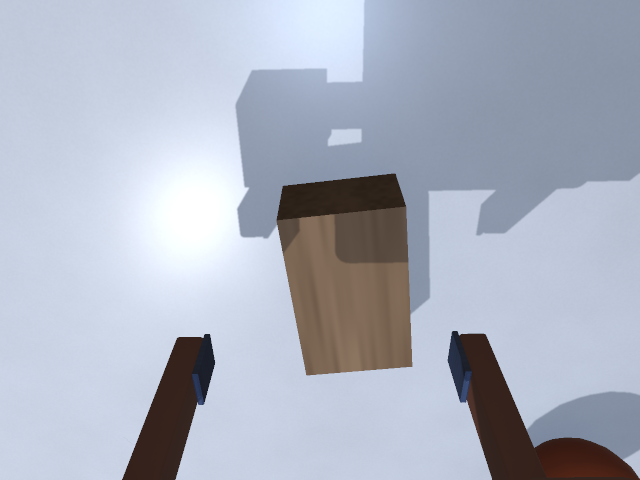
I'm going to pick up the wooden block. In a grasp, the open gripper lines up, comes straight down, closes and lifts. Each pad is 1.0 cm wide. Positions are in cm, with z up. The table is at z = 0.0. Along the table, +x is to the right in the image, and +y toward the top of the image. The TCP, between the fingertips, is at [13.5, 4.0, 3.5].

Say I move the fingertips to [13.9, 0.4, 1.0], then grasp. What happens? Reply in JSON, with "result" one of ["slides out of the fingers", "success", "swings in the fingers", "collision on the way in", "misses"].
{"result": "misses"}

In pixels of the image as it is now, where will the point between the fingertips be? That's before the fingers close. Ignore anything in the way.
[338, 374]

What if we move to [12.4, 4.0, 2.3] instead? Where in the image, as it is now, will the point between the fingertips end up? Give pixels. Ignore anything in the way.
[289, 317]
